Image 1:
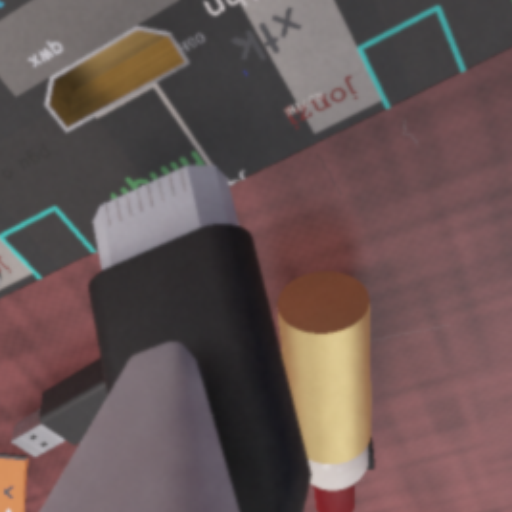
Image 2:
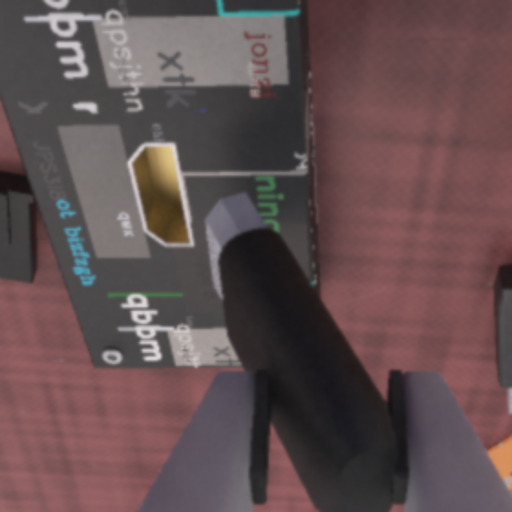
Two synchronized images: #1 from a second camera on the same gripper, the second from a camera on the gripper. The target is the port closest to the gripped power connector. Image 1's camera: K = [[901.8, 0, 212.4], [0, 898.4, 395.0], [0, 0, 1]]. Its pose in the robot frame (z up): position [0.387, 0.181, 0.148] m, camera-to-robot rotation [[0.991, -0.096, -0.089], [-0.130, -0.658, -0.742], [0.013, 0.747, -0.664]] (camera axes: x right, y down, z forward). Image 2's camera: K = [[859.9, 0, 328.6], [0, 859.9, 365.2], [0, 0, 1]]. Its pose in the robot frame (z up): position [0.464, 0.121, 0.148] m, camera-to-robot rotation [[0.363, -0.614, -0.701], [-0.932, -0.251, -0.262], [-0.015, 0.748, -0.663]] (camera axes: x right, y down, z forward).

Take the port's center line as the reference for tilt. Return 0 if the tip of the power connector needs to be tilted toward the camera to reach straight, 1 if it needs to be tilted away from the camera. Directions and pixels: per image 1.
1
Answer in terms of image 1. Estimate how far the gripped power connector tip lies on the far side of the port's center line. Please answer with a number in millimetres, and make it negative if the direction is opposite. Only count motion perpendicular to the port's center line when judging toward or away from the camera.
10.7
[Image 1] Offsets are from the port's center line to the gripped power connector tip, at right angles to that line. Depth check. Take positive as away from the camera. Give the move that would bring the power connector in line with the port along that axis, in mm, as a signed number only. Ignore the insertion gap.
-10.7
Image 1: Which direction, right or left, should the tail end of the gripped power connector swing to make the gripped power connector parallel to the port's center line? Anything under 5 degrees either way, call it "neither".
left
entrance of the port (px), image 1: (109, 75)
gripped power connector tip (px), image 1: (154, 194)
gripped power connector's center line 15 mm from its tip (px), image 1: (173, 285)
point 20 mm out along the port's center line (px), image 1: (100, 153)
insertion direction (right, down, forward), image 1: [-0.01, -0.75, 0.66]
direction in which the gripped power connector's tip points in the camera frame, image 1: [-0.20, -0.93, 0.31]
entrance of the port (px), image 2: (160, 197)
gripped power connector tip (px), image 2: (229, 246)
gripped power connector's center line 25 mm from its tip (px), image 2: (287, 348)
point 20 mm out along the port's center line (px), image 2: (142, 274)
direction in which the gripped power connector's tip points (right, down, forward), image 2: [-0.41, -0.69, 0.59]
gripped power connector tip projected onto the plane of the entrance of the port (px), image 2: (236, 198)
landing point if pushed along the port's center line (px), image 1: (156, 145)
